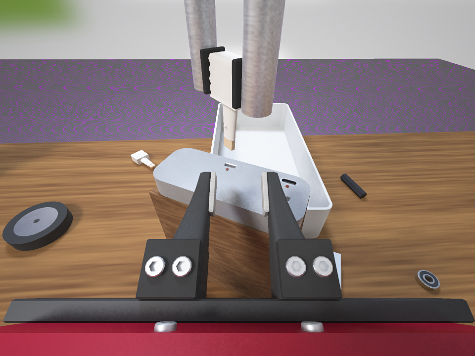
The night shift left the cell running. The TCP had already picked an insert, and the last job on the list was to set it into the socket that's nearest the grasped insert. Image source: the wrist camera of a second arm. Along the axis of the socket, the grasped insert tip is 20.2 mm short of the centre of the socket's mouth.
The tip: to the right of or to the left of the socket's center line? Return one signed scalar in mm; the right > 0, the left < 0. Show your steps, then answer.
Tip at (229, 147), socket at (230, 165)
Gap along the axis ≈ 20.2 mm
Pushed straight in, it lands at (229, 175)
Its miss has a component of 0.7 px to the left
Scale that way ≈ 1.61 px/mm
Offset = 0.7 / 1.61 = 0.4 mm
=> -0.4

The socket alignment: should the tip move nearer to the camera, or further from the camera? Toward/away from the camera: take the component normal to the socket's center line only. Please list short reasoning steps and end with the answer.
Tip at (229, 147), socket at (230, 165)
Gap along the axis ≈ 20.2 mm
Pushed straight in, it lands at (229, 175)
Its miss has a component of 10.3 px nearer to the camera
Scale that way ≈ 1.02 px/mm
Offset = 10.3 / 1.02 = 10.1 mm
=> Further

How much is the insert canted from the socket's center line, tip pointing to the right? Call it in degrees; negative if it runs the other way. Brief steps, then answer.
Tip at (229, 147)
30 mm back along its center line: (230, 91)
If it were straight, that would be at (228, 90)
The difference has a component of 2.6 px to the right
At about 2.24 px/mm, that's 2.6 / 2.24 = 1.2 mm
Its tail end leans asin(1.2 / 30) = 2° that way, so its tip points to the left
=> -2
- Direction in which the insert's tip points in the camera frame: [-0.05, 0.74, 0.67]
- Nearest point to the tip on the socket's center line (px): (229, 137)
